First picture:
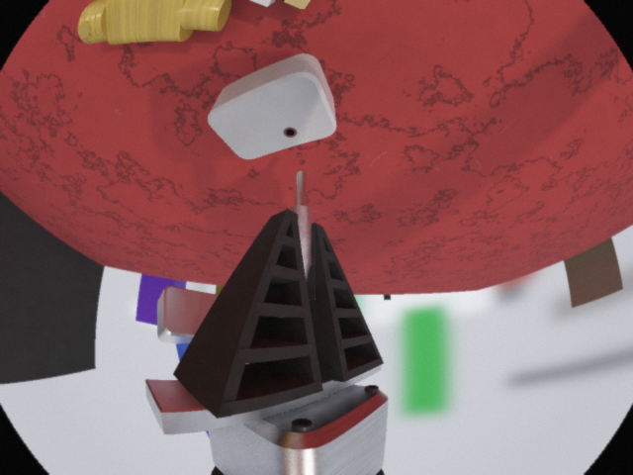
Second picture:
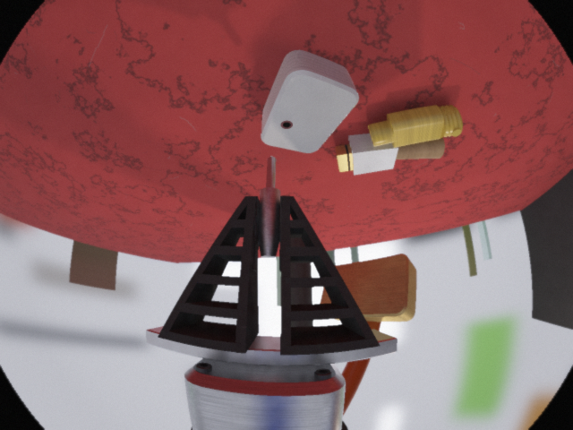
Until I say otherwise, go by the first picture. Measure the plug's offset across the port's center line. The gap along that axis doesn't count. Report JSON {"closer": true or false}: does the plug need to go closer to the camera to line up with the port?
{"closer": true}
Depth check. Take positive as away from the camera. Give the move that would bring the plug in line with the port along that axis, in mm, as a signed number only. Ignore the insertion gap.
-4.3
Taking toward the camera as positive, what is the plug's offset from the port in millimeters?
-4.3 mm
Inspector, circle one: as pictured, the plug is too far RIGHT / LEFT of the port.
Right
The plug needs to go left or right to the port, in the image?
Left
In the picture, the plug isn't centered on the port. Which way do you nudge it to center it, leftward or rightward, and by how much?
Leftward, 6.2 mm
